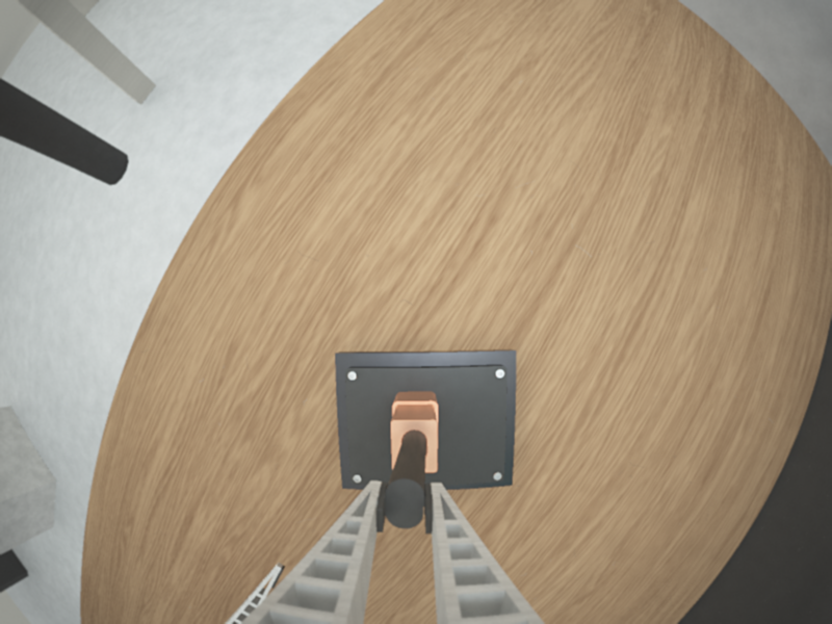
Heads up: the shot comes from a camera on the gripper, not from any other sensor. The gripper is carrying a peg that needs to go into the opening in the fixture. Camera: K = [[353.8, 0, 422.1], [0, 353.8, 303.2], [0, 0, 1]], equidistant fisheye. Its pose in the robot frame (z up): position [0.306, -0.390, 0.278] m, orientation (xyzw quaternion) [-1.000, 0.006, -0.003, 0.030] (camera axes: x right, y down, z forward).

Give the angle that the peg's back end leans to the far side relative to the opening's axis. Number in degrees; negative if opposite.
-5

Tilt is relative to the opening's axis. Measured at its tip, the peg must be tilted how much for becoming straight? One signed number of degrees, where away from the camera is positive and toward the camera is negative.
-5°

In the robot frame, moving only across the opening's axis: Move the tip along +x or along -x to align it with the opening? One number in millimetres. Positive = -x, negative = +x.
0

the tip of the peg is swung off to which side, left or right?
right

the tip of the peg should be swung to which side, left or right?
left

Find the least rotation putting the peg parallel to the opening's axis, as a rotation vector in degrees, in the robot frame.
[5, 1, 0]

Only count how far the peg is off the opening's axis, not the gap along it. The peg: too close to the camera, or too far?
Too close

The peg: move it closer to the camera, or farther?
Farther

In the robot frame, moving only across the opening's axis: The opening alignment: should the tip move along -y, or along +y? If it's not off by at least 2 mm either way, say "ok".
ok

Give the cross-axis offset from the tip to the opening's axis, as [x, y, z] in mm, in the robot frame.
[0.0, -1.0, 0.0]

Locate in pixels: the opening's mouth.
(414, 447)

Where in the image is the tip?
(414, 447)

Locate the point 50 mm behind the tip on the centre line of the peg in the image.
(408, 479)

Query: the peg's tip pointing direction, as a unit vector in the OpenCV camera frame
[0.02, 0.14, 0.99]

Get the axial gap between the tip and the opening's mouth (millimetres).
2 mm

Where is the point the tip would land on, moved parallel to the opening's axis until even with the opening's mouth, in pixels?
(414, 445)

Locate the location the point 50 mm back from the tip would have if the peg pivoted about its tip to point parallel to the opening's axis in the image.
(412, 488)
